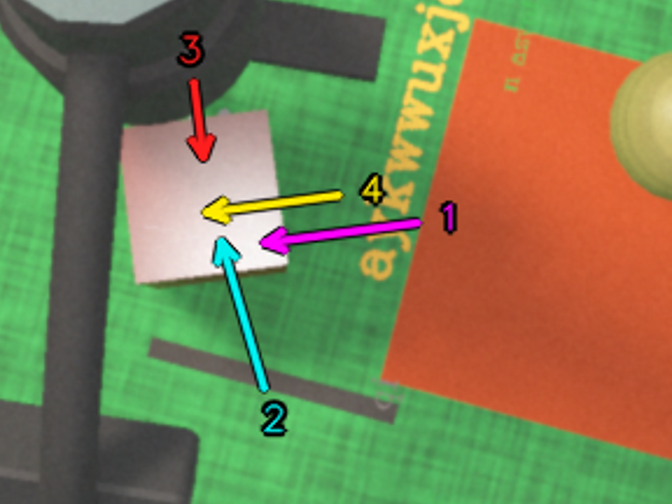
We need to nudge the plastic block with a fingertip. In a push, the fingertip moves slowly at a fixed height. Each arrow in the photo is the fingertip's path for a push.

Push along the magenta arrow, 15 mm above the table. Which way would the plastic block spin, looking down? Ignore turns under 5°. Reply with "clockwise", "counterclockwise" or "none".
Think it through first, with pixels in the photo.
The push goes from (417, 223) to (265, 243).
In the photo, it goes mostly left.
The center of mass is at (208, 205). Projected to the push's height, it's at (211, 210).
The push's line passes below the center of mass.
Pushing left, below the center of mass, turns it clockwise.
Answer: clockwise
